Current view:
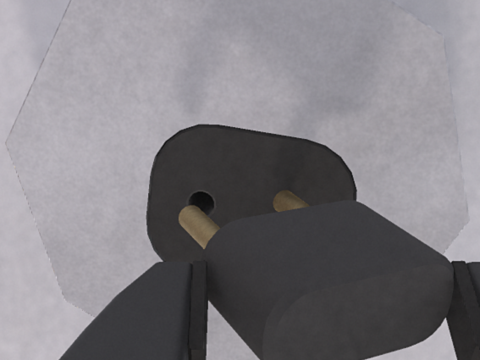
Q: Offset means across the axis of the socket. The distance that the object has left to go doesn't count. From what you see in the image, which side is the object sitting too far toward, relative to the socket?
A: The left
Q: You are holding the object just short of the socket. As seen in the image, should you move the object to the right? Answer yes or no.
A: Yes
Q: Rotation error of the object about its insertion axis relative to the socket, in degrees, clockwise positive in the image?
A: -7
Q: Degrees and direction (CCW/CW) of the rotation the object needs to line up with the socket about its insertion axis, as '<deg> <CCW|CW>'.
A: 7 CW
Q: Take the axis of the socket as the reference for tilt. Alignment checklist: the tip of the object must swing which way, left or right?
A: right
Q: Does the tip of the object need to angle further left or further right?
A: Further right
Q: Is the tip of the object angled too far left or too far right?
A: Too far left
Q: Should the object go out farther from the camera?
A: Yes
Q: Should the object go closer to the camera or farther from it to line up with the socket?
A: Farther
